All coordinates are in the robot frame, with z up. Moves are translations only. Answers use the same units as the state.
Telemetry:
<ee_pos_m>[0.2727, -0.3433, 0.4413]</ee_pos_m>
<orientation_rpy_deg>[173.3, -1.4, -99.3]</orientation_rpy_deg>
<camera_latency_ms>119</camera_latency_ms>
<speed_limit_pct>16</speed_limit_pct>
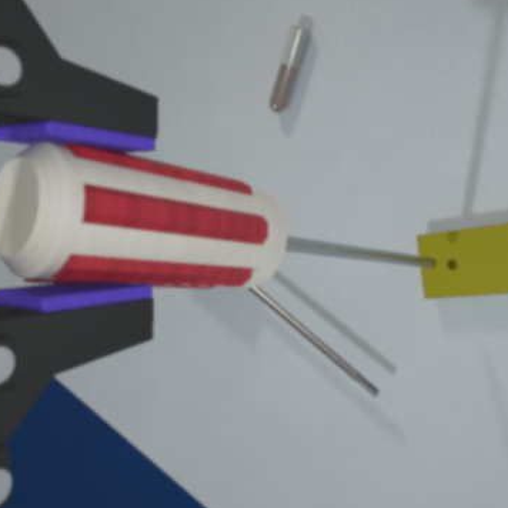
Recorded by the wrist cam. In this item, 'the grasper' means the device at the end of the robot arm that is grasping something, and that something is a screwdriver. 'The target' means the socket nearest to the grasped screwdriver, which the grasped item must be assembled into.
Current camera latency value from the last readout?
119 ms
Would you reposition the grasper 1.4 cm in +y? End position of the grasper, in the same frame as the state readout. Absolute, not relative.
[0.2727, -0.3293, 0.4413]
